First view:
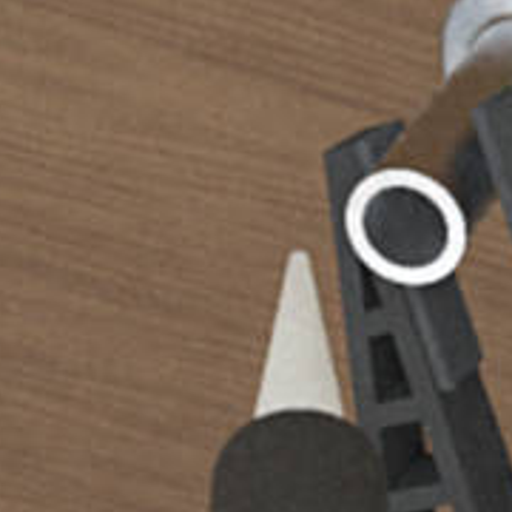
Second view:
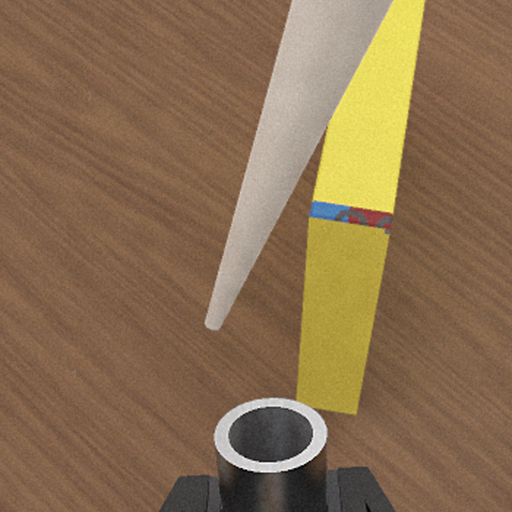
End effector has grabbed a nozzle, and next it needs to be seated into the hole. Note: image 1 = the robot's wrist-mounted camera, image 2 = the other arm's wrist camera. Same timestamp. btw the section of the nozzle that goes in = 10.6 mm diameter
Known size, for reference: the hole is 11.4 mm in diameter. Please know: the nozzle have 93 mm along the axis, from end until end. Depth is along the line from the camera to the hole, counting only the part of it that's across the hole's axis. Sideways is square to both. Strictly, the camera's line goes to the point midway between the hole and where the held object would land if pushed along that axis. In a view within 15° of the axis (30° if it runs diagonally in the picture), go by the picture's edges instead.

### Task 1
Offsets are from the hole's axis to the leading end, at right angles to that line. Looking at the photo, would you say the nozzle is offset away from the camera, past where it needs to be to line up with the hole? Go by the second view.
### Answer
Yes
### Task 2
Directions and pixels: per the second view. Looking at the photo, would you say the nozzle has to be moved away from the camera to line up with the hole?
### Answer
No
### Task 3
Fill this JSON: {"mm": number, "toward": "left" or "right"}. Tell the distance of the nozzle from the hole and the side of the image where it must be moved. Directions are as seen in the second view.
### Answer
{"mm": 7, "toward": "right"}
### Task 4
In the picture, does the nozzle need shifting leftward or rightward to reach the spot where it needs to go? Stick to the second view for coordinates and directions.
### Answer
It needs shifting rightward.
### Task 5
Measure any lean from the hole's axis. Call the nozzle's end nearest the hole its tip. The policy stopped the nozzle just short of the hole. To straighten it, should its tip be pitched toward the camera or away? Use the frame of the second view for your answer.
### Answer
Its tip should be pitched toward the camera.
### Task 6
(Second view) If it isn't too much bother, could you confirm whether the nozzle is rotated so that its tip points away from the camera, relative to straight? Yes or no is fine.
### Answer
Yes
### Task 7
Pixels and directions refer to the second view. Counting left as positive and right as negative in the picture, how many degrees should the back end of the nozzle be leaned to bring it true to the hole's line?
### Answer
21°
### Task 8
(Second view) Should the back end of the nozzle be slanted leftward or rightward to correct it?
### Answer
It should be slanted leftward.
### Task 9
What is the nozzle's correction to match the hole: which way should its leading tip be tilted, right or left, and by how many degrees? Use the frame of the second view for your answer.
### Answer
Right, 21 degrees
